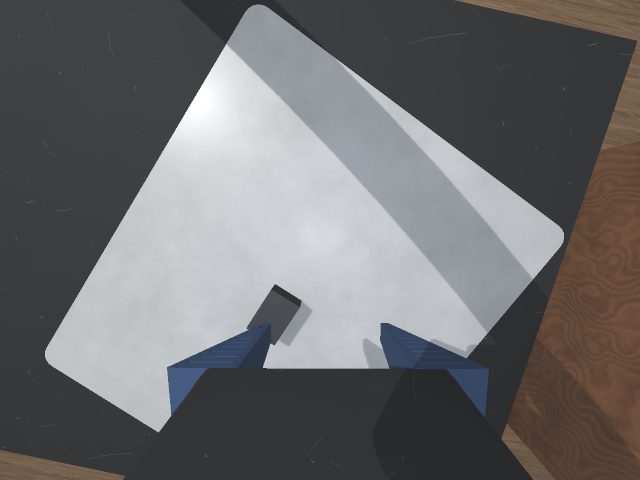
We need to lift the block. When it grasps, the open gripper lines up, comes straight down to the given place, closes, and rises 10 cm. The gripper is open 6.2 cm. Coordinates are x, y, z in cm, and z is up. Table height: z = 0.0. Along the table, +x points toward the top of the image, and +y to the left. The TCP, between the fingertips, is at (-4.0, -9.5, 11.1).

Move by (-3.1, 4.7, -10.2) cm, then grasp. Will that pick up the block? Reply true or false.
true
